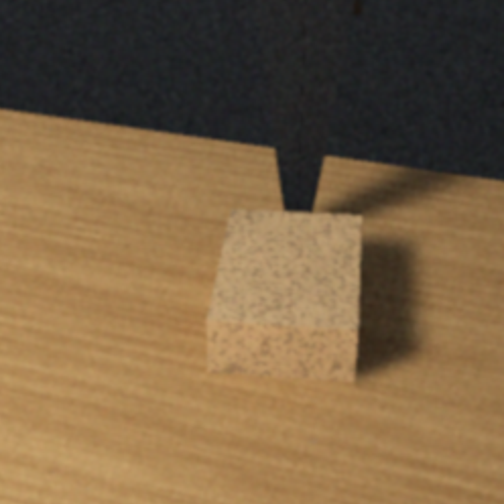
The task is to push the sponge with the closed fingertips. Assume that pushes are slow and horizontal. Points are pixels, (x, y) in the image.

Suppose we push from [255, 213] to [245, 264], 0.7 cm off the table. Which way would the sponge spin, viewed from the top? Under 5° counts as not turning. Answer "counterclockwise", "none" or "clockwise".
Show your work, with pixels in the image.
In the image, it goes mostly down.
The center of mass is at [288, 289]. Projected to the push's height, it's at [288, 301].
The push's line passes left of the center of mass.
Pushing down, left of the center of mass, turns it counterclockwise.
Answer: counterclockwise
